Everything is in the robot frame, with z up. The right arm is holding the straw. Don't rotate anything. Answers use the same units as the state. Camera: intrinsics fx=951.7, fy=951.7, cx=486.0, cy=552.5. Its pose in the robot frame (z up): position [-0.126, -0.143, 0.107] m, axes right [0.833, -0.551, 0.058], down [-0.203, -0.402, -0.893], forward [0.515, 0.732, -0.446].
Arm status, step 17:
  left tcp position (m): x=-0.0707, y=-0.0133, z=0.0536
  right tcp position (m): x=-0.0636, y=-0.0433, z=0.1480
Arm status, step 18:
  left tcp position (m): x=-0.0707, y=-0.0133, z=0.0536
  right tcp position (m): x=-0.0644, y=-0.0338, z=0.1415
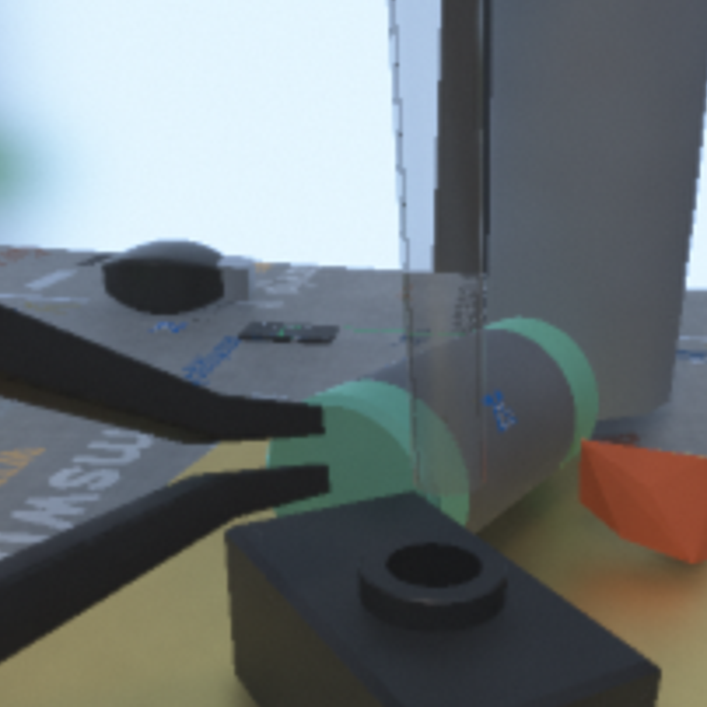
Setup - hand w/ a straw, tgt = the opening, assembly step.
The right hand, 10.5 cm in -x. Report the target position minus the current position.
x=-0.1050, y=0.0000, z=0.0000
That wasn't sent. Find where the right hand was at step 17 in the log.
x=-0.0636, y=-0.0433, z=0.1480
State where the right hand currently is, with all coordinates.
x=-0.0644, y=-0.0338, z=0.1415
